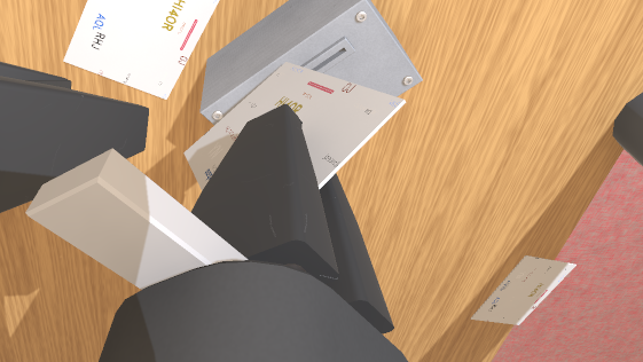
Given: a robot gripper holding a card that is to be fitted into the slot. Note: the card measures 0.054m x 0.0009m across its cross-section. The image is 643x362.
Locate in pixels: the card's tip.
(237, 106)

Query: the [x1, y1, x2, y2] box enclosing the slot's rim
[241, 47, 345, 119]

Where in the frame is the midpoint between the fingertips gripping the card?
(287, 135)

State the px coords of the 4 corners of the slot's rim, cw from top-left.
(241, 116), (343, 47), (345, 51), (244, 119)

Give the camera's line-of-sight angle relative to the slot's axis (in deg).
33 degrees

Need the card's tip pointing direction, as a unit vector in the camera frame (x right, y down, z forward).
[-0.40, -0.11, 0.91]

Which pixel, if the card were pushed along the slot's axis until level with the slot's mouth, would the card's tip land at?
(237, 90)

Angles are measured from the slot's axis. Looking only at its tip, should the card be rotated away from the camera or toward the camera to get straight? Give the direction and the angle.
Toward the camera, 22°

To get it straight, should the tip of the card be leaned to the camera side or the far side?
Lean it 22° to the camera side.

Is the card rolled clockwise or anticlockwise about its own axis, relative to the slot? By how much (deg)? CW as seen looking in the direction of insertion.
Clockwise, 3 degrees

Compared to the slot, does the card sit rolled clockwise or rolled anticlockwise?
Clockwise

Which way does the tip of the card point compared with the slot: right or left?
Left

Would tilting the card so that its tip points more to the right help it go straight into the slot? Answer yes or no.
yes
